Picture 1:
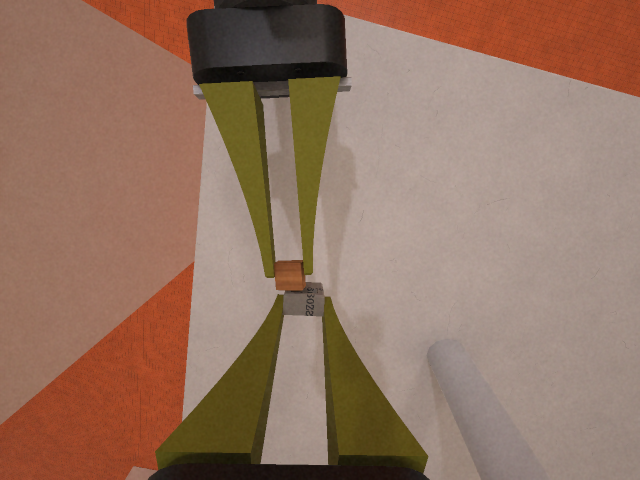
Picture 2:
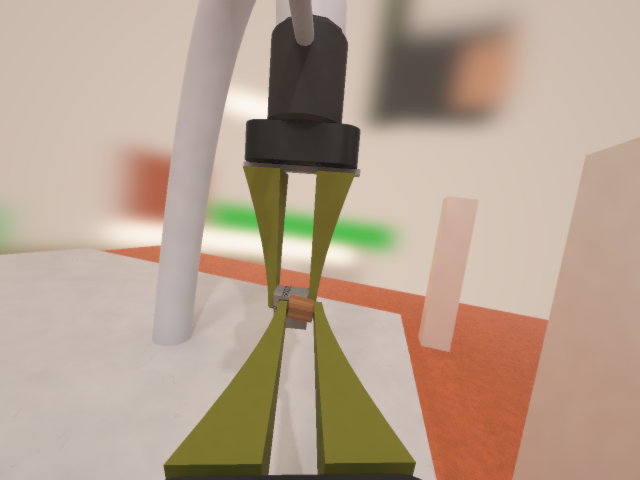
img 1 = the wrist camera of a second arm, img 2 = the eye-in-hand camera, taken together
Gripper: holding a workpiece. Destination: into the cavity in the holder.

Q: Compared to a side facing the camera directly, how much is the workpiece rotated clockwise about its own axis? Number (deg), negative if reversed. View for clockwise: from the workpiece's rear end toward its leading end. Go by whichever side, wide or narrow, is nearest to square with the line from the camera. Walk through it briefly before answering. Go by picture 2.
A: Across its leading end, its midline runs from (289,298) to (311,304)
Square to the camera, that would run from (289,301) to (312,301)
So it's rolled about 14° clockwise
Final answer: 14

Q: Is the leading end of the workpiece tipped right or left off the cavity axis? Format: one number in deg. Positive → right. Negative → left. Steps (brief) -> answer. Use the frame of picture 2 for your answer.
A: Leading end at (300,301)
20 mm back along its center line: (300,314)
If it were straight, that would be at (296,314)
The difference has a component of 3.2 px right
At about 1.28 px/mm, that's 3.2 / 1.28 = 2.5 mm
Its rear end leans asin(2.5 / 20) = 7° that way, so its leading end points left
Final answer: -7

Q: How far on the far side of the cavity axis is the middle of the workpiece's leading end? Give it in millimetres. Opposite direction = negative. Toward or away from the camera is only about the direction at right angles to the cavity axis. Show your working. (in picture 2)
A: Picture 2: leading end at (300,301), cavity at (290,305)
Picture 1: leading end at (291,288), cavity at (303,290)
Let g be the gap along the axis, d the offset away from picture 2's camera, and s the offset to the right in picture 2
s ≈ 7.5 mm
In picture 2 it looks -5.9 mm out along the axis: 0.55 g + 0.83 d - 0.02 s = -5.9
In picture 1 it looks 1.2 mm out along the axis: 0.95 g + 0.31 d + 0.08 s = 1.2
Solving: g = 3.7 mm, d = -9.4 mm
Final answer: -9.4

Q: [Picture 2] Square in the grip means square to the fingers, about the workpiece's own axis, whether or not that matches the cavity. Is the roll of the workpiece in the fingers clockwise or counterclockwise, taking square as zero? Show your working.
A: Across its leading end, its midline runs from (289,298) to (311,304)
Square in the fingers, that would run from (289,301) to (312,301)
So it's rolled about 14° clockwise
Final answer: clockwise

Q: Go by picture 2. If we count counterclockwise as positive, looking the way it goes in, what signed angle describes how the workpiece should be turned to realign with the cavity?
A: 14°

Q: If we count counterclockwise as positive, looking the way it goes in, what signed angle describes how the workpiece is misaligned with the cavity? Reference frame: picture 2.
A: -14°
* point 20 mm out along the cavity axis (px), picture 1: (305,265)
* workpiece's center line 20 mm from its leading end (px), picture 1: (288,261)
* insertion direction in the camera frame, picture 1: [-0.06, 0.99, 0.12]
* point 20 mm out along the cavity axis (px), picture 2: (285,318)
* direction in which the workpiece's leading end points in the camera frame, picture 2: [-0.05, -0.30, 0.95]
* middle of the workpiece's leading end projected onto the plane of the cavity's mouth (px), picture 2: (301,299)
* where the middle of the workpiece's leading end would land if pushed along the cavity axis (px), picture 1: (291,292)

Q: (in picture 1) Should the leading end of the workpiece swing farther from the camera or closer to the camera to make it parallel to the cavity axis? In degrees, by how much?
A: 0°

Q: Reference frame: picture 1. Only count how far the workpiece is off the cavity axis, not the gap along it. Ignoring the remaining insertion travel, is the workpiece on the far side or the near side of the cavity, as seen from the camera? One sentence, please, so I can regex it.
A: It is on the near side.
